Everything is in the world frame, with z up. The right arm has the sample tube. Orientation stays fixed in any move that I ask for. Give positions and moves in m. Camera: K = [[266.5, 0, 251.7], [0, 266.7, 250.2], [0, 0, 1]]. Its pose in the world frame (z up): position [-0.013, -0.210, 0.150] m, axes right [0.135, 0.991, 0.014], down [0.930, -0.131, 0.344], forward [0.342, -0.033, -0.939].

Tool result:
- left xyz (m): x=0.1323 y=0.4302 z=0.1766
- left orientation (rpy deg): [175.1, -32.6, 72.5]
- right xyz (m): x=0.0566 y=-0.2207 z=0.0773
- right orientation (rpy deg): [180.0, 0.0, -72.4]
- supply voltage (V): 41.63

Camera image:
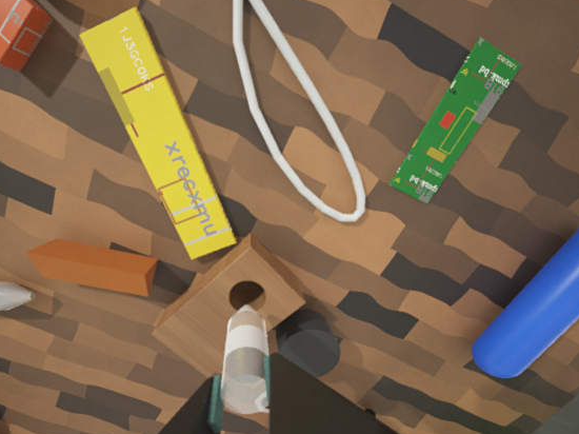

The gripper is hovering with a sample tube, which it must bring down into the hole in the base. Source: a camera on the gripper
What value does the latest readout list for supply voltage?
41.63 V

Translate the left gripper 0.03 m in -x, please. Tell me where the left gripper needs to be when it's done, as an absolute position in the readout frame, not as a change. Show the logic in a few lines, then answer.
Now at x=0.1323 y=0.4302 z=0.1766
Move by x=-0.0300 y=0.0000 z=0.0000
x: 0.1323 - 0.0300 = 0.1023
y: 0.4302 + 0.0000 = 0.4302
z: 0.1766 + 0.0000 = 0.1766
Final answer: x=0.1023 y=0.4302 z=0.1766

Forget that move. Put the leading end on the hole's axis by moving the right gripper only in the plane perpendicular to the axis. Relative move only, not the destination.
x=0.0004 y=0.0001 z=0.0000
